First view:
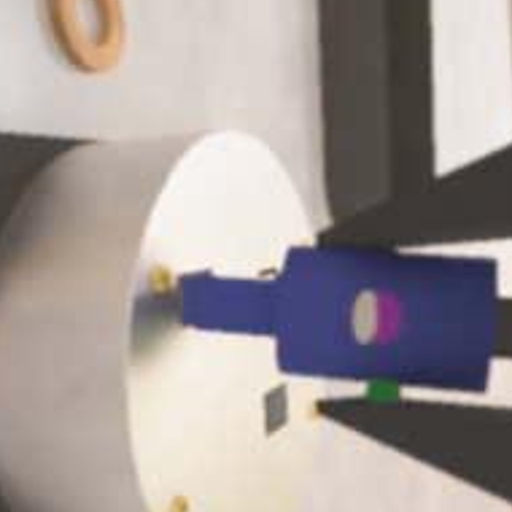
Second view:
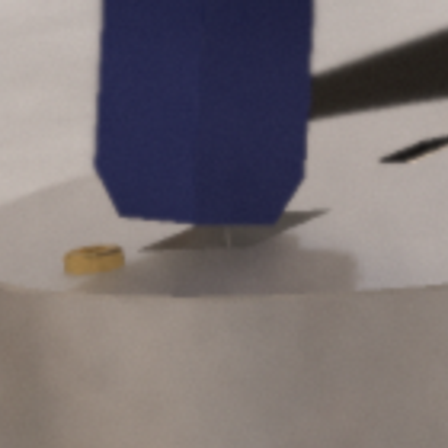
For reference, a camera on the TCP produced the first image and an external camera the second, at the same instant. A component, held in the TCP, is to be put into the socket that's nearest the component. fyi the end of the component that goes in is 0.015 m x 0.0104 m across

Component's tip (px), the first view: (191, 301)
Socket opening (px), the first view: (197, 297)
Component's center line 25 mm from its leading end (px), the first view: (320, 312)
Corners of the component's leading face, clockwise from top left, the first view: (184, 280), (200, 282), (197, 321), (180, 321)
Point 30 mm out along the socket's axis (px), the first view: (340, 295)
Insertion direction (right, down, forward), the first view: [-0.92, 0.00, 0.39]
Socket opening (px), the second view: (235, 230)
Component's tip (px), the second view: (197, 221)
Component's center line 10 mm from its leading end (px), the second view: (204, 97)
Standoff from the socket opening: 2.0 mm
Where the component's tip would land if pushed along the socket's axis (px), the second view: (200, 245)
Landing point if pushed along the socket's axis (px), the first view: (181, 301)
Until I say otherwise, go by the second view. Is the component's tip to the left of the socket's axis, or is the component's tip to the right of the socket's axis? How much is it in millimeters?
3.0 mm left
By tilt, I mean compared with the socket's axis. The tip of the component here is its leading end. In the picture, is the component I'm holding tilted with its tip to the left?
Yes
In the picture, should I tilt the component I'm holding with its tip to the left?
No
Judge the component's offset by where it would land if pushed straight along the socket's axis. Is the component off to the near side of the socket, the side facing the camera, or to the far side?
near
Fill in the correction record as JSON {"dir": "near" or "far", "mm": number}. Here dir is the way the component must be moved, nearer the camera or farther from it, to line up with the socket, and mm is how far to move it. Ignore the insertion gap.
{"dir": "far", "mm": 5.5}
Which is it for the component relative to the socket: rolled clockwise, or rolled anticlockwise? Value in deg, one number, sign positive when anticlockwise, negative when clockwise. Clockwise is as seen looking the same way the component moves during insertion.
-9
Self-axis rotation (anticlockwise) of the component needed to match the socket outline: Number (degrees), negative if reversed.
9
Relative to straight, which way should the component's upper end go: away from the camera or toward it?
Its upper end should go toward the camera.
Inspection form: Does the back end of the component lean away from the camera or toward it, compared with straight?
The back end leans 6° away from the camera.
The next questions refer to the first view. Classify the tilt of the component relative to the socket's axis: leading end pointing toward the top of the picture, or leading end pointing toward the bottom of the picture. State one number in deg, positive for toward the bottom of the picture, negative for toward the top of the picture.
-5
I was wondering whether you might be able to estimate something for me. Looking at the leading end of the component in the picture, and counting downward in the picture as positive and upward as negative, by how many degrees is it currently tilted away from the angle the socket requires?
-5°
